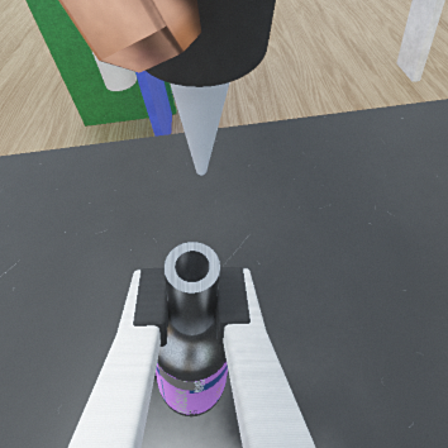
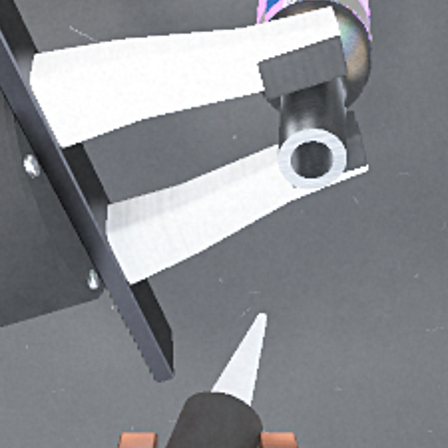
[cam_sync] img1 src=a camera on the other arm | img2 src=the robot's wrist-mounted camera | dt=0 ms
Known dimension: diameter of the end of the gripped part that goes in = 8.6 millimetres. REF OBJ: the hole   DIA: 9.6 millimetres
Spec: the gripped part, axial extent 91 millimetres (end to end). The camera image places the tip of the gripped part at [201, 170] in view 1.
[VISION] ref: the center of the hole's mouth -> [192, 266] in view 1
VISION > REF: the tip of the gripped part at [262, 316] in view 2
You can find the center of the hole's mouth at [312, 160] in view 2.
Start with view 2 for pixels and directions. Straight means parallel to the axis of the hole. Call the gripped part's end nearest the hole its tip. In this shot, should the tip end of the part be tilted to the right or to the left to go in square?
It should be tilted to the left.

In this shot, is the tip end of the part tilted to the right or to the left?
It's tilted to the right.

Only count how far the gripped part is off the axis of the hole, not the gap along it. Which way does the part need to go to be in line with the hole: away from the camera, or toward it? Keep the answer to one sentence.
It needs to go toward the camera.

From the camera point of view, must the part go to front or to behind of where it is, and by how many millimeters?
To front, 4.1 mm

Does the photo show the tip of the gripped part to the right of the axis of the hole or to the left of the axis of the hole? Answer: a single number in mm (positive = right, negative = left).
-9.2

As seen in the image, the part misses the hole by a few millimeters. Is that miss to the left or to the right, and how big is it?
To the left, 9.2 mm
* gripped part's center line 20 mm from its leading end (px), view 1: [200, 84]
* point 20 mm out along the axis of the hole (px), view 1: [192, 221]
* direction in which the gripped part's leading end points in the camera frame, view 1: [-0.01, 0.59, 0.81]
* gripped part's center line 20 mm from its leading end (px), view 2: [233, 391]
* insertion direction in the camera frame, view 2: [0.08, -0.78, 0.62]
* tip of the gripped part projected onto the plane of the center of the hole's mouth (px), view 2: [270, 175]
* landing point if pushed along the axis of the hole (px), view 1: [198, 301]
